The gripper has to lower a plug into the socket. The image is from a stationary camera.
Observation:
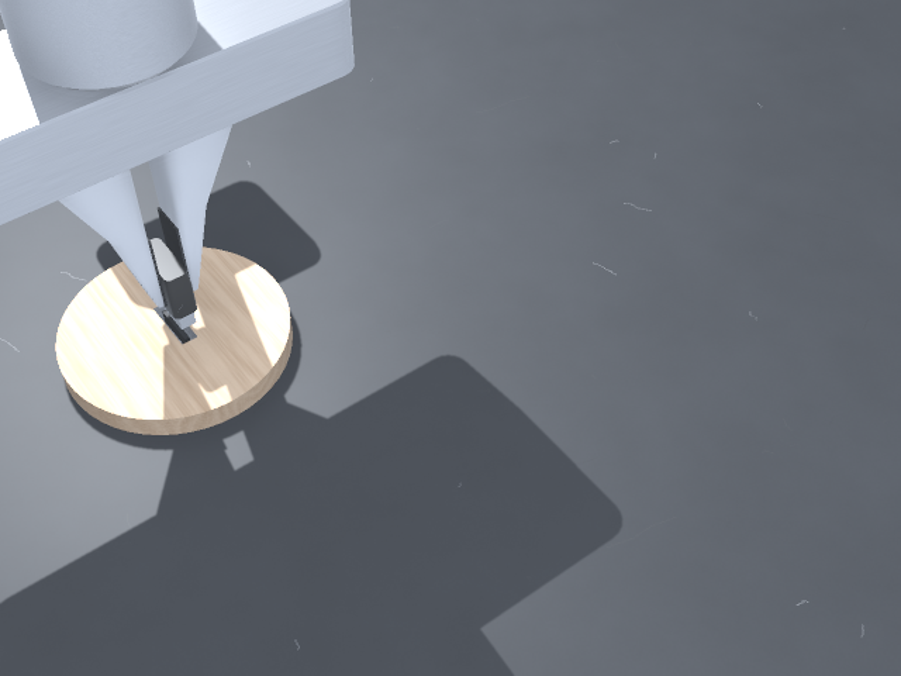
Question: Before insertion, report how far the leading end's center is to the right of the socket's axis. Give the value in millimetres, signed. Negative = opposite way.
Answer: 1
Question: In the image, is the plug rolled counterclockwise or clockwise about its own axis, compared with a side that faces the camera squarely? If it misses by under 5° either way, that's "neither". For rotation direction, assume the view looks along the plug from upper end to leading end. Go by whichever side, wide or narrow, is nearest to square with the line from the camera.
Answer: Counterclockwise
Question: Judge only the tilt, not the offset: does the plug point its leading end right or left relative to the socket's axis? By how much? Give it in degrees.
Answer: 0°
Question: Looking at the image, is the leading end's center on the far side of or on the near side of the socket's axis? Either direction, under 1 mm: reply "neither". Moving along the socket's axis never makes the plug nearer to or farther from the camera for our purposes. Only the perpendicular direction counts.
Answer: neither
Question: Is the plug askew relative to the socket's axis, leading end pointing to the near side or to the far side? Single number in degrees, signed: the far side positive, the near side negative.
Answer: 0
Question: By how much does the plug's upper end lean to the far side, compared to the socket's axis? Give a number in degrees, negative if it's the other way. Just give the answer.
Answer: 0
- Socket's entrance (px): [175, 322]
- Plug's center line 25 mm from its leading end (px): [163, 263]
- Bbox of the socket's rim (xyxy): [153, 301, 197, 344]
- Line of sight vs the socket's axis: 44°
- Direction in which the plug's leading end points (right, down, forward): [0.00, 0.66, 0.75]
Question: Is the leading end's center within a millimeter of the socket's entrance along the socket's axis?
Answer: No
